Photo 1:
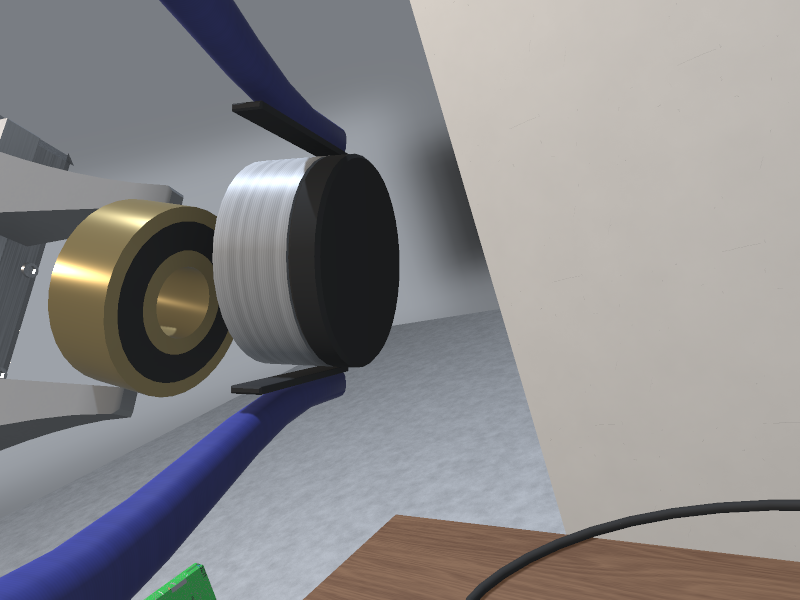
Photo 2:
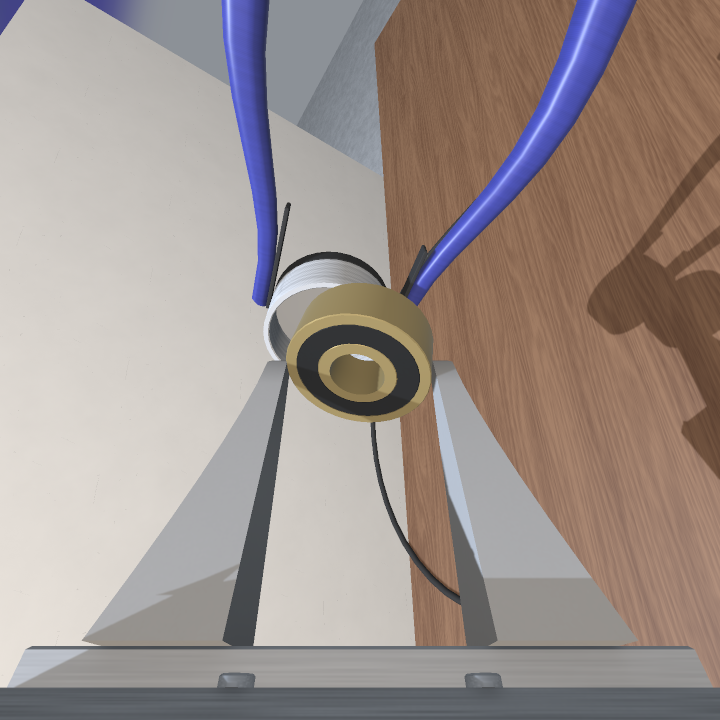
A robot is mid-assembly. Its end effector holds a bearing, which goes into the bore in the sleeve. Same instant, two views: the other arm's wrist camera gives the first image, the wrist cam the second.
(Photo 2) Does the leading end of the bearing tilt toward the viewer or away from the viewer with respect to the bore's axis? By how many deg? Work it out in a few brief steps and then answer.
Leading end at (365, 341)
10 mm back along its center line: (360, 361)
If it were straight, that would be at (366, 362)
The difference has a component of 0.4 px away from the viewer
At about 2.43 px/mm, that's 0.4 / 2.43 = 0.2 mm
Its back end leans asin(0.2 / 10) = 1° that way, so its leading end points toward the viewer
=> toward, 1°
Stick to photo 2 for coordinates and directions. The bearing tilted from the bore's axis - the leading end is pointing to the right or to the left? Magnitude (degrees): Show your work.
Leading end at (365, 341)
10 mm back along its center line: (360, 361)
If it were straight, that would be at (366, 362)
The difference has a component of 5.6 px to the left
At about 3.24 px/mm, that's 5.6 / 3.24 = 1.7 mm
Its back end leans asin(1.7 / 10) = 10° that way, so its leading end points to the right
=> right, 10°
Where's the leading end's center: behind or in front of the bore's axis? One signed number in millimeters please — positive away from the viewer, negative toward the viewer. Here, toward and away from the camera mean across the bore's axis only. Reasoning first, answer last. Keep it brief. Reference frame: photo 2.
Photo 2: leading end at (365, 341), bore at (328, 339)
Photo 1: leading end at (184, 302), bore at (274, 263)
Let g be the gap along the axis, d the offset away from photo 2's camera, and s the offset to the right in photo 2
s ≈ 13.0 mm
In photo 2 it looks -0.6 mm out along the axis: 0.62 g + 0.78 d - 0.06 s = -0.6
In photo 1 it looks 20.3 mm out along the axis: 0.86 g - 0.48 d + 0.16 s = 20.3
Solving: g = 14.8 mm, d = -11.5 mm
=> -11.5
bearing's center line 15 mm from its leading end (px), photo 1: (135, 292)
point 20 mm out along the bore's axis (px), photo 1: (204, 264)
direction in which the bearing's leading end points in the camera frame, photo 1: [0.91, 0.17, -0.38]
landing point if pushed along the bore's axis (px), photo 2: (365, 316)
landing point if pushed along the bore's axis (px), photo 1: (239, 303)
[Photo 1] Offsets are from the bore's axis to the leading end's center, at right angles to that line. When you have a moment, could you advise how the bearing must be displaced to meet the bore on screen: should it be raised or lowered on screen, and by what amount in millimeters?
Raised, 9.2 mm
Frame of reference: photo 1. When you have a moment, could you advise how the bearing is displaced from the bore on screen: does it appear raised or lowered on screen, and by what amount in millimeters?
Lowered, 9.2 mm
